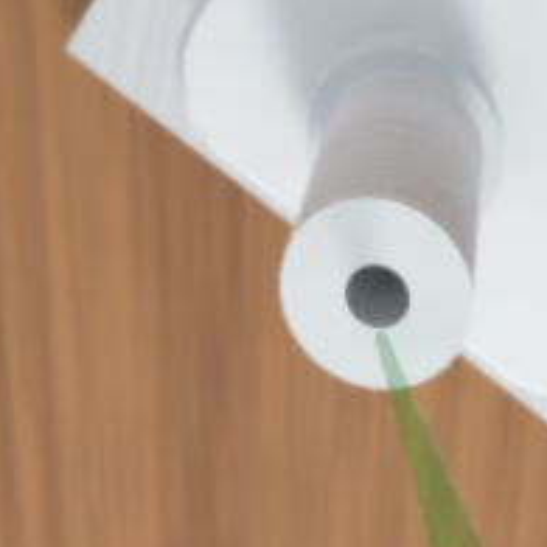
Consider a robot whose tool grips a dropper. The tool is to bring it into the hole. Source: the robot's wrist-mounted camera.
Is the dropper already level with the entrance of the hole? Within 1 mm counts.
yes

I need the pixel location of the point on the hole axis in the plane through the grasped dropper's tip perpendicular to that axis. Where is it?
(377, 299)

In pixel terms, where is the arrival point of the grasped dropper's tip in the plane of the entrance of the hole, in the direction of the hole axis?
(380, 332)

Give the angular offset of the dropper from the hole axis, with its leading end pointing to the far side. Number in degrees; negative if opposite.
-14.8

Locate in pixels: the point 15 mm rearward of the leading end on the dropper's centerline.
(422, 452)

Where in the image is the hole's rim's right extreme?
(409, 305)

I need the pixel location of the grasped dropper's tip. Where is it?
(380, 335)

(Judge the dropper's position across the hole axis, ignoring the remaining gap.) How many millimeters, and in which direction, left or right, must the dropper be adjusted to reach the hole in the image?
0.8 mm, left

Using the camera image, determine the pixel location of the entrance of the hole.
(377, 296)

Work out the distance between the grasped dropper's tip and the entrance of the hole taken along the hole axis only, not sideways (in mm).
0.6 mm

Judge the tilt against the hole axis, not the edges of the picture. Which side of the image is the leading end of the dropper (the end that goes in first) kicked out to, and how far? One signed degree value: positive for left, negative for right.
20.2°

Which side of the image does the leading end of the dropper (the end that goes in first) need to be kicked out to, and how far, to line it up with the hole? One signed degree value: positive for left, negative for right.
-20.2°

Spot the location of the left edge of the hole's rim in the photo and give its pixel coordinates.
(345, 288)

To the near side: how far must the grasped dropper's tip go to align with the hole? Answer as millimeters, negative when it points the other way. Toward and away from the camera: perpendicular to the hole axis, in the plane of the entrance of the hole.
+3.1

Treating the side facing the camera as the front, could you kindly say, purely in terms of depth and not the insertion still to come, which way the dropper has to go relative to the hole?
Toward the front
